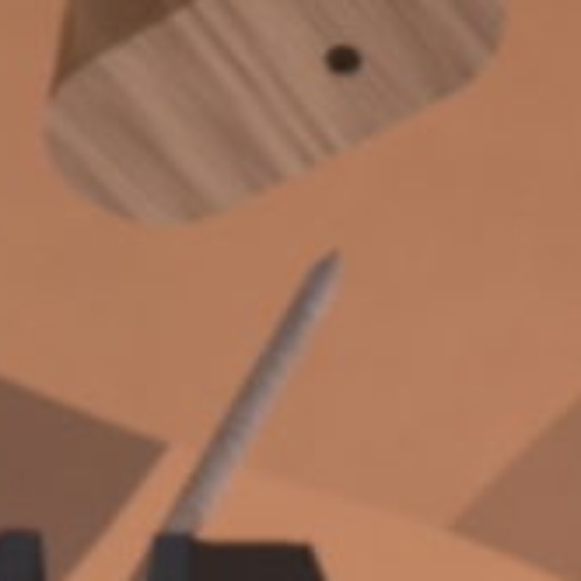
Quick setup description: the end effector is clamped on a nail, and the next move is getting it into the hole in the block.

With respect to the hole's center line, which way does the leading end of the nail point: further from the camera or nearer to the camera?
further
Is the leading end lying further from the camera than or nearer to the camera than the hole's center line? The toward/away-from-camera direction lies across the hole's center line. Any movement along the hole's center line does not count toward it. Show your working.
Leading end at (338, 250), hole at (342, 62)
Gap along the axis ≈ 14.7 mm
Pushed straight in, it lands at (336, 116)
Its miss has a component of 54.1 px further from the camera
Scale that way ≈ 10.54 px/mm
Offset = 54.1 / 10.54 = 5.1 mm
=> further
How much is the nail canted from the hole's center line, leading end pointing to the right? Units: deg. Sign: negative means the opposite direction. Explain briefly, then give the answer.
Leading end at (338, 250)
20 mm back along its center line: (231, 437)
If it were straight, that would be at (341, 474)
The difference has a component of 109.0 px to the left
At about 16.33 px/mm, that's 109.0 / 16.33 = 6.7 mm
Its tail end leans asin(6.7 / 20) = 20° that way, so its leading end points to the right
=> 20
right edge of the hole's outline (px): (360, 61)
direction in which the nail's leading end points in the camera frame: [0.37, -0.53, 0.76]
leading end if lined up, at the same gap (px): (344, 194)
